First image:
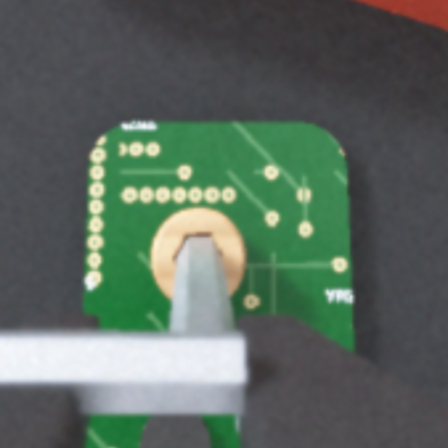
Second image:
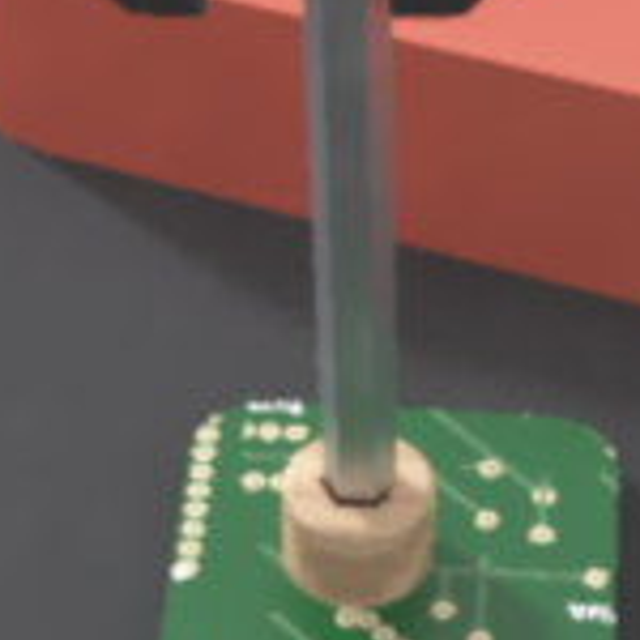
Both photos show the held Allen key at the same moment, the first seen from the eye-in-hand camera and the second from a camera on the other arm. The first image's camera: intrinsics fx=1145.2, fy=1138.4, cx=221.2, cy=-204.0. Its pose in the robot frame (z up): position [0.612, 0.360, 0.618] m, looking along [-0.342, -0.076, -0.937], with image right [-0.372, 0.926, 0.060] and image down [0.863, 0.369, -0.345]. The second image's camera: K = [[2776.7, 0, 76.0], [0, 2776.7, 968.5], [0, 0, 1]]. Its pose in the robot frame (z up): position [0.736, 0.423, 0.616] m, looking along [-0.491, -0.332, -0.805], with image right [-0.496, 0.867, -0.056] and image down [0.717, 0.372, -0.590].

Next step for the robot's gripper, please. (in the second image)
Swing the held Allen key's tail end 2.3° right and 5.4° to the far side, pivoting on its tip. Then slide it straight in.
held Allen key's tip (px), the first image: [199, 257]
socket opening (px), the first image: [199, 258]
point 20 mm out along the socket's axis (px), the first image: [208, 265]
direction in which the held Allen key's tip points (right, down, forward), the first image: [-0.02, 0.25, 0.97]
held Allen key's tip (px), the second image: [360, 476]
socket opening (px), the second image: [359, 480]
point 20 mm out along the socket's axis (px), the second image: [368, 236]
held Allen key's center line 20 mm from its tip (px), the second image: [354, 253]
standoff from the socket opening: 0.4 mm
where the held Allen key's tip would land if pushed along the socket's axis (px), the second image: [359, 480]
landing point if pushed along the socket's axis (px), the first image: [199, 257]
